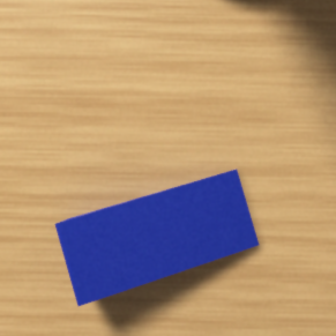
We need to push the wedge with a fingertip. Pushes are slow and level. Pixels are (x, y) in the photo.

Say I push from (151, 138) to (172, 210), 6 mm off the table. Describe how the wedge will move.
It slides, and turns clockwise by about 25° (seen from above).
